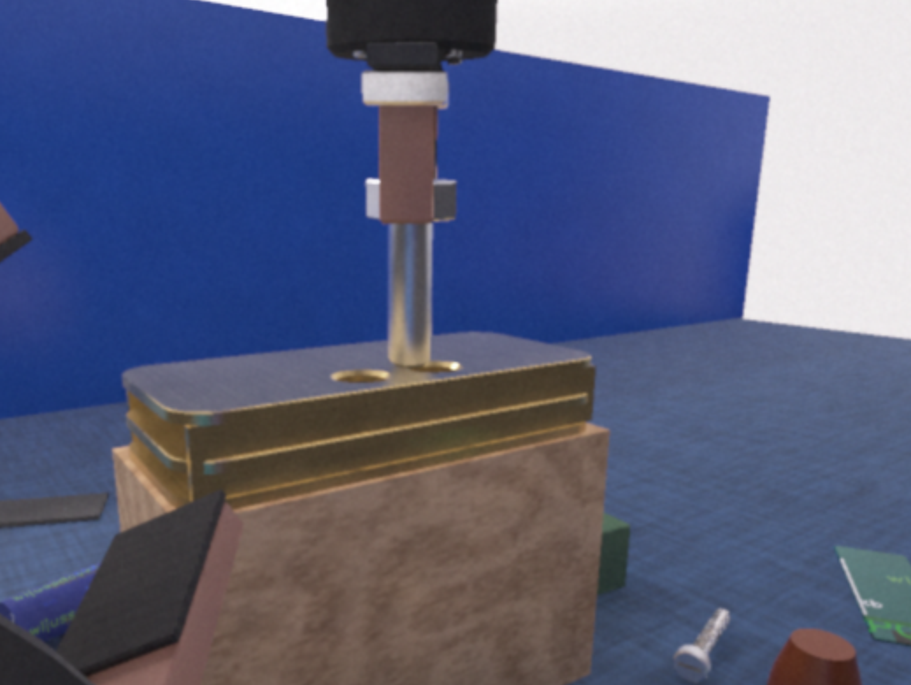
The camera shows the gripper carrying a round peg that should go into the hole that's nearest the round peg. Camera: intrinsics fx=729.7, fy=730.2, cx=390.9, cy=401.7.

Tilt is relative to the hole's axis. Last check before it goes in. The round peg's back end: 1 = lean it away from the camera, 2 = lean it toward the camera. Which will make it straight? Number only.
1
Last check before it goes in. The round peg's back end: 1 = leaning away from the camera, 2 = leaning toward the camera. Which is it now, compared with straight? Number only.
2
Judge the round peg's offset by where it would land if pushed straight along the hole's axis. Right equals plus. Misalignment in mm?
-9 mm
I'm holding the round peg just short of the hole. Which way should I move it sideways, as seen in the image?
Right.
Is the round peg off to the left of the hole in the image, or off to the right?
It's off to the left.
